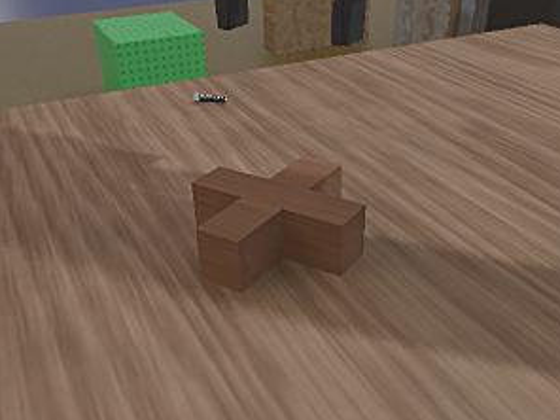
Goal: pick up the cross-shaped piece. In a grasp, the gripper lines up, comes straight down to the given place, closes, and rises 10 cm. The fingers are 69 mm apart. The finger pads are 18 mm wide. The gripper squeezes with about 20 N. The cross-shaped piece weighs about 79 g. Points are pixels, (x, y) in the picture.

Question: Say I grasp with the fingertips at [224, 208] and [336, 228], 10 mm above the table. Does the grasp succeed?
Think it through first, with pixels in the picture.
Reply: Way in: a finger hits the cross-shaped piece at [332, 204].
Answer: No.
